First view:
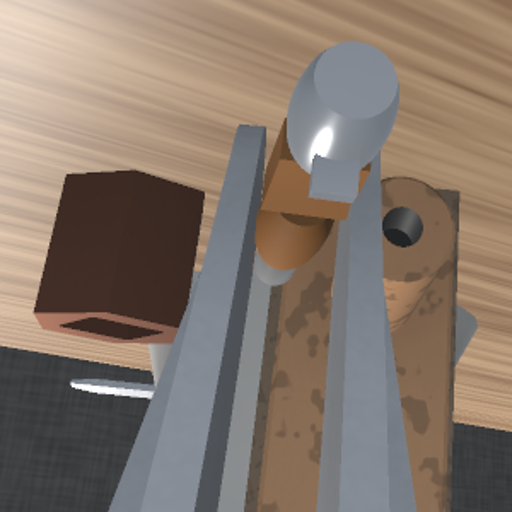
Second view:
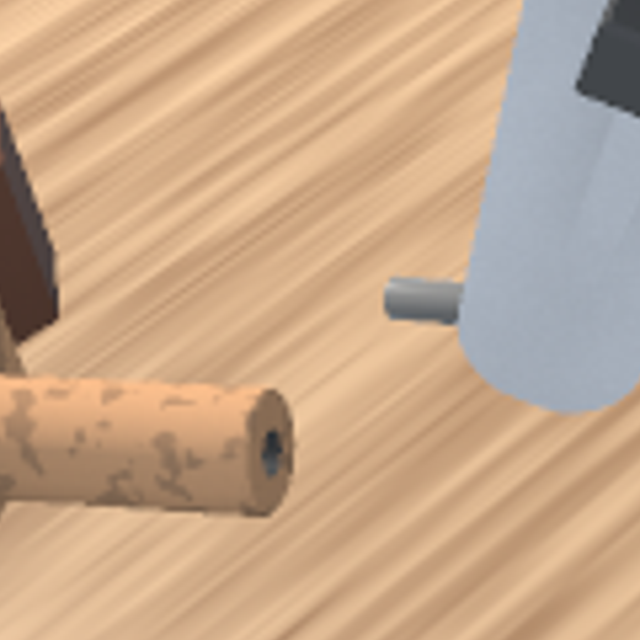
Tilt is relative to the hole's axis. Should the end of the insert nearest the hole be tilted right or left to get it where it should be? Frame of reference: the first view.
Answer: right
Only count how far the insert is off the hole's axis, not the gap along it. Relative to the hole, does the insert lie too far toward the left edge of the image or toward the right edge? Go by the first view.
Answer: It lies too far toward the left edge.
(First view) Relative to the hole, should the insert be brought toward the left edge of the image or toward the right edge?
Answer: It should be brought toward the right edge.
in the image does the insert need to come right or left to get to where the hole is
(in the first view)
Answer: right
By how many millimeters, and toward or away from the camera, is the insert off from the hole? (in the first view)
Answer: 10.4 mm toward the camera.
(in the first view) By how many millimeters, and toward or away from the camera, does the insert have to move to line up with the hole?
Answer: 10.4 mm away from the camera.
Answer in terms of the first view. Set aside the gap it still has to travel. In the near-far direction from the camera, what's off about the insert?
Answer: It's too near the camera.
